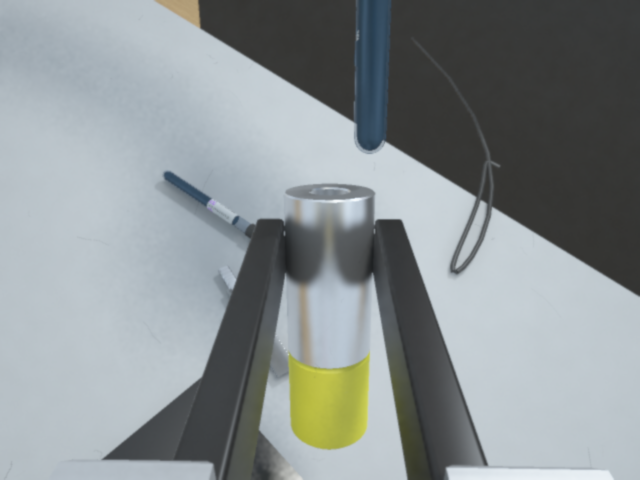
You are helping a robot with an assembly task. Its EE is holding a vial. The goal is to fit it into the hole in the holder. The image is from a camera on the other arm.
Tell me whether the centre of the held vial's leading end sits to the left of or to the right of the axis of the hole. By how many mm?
Right, 10.3 mm

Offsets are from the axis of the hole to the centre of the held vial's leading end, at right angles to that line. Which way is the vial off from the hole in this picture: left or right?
right

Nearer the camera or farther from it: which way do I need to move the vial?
Nearer the camera.

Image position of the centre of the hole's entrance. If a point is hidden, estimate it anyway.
(329, 191)

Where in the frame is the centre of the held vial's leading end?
(369, 153)

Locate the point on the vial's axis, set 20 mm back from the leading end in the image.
(371, 73)

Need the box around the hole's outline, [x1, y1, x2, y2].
[309, 187, 348, 194]

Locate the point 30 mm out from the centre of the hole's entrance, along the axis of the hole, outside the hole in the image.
(329, 64)

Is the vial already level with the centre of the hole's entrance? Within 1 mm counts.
No

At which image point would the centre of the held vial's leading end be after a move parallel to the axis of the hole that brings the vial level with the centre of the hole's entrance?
(368, 185)
